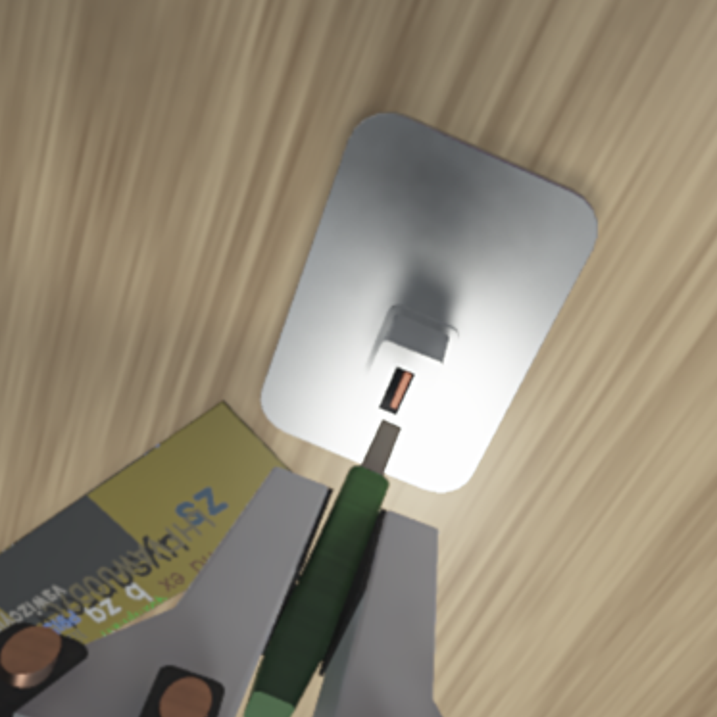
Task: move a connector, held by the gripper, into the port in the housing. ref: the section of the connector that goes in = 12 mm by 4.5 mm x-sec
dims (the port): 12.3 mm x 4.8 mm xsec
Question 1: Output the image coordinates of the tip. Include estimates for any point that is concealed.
(384, 439)

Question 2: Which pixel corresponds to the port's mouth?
(396, 391)

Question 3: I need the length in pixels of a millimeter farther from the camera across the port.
3.8

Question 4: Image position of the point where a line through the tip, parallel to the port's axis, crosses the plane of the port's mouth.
(401, 391)

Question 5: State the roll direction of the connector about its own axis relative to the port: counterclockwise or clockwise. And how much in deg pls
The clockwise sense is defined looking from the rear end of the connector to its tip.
clockwise, 1°

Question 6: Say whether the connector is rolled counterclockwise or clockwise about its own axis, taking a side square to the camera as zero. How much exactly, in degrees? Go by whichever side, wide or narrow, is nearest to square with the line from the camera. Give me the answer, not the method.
clockwise, 2°

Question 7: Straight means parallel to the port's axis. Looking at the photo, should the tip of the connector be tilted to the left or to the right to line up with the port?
To the left.

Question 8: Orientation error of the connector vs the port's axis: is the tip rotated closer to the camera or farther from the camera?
closer

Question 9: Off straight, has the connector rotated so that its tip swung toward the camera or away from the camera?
Toward the camera
